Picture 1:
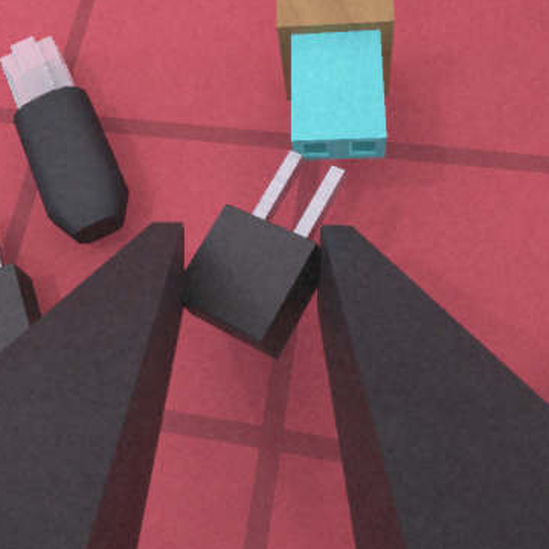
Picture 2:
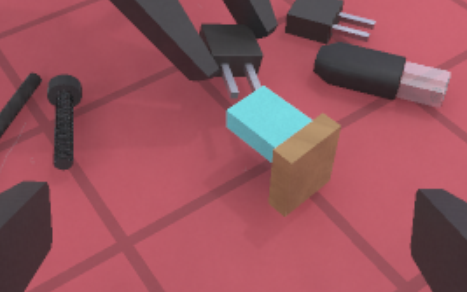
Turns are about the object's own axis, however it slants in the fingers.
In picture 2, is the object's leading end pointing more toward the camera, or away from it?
toward

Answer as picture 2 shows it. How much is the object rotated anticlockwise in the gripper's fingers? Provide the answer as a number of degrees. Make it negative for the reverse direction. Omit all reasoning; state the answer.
-20.1
